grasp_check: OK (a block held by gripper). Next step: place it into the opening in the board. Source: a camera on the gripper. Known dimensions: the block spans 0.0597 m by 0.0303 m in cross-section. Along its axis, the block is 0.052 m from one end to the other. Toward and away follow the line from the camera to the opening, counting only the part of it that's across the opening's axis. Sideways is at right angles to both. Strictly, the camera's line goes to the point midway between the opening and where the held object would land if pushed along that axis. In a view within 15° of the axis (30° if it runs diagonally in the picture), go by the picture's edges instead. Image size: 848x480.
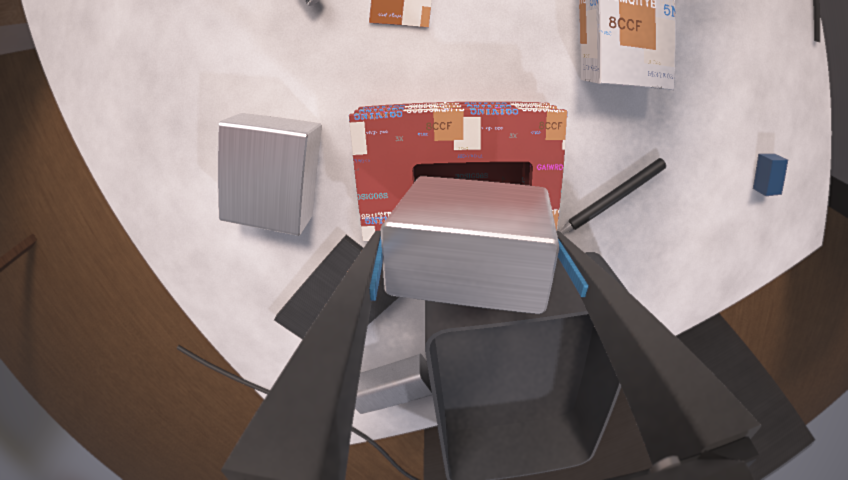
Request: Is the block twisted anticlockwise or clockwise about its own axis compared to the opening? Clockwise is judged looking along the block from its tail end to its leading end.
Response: clockwise
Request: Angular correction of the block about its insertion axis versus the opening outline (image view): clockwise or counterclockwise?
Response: counterclockwise
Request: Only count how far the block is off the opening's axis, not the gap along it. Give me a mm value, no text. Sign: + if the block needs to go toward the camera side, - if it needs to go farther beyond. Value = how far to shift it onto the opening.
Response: 2.5
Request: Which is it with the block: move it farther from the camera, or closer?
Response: Move it closer to the camera, 2.5 mm.
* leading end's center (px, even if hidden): (480, 211)
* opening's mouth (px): (473, 191)
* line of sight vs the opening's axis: 21 deg
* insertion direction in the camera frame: [0.00, -0.46, 0.89]
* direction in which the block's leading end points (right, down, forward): [0.22, -0.46, 0.86]
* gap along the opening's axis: 19.9 mm
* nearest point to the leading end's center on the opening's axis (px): (478, 206)
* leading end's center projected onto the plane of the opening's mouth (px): (474, 196)
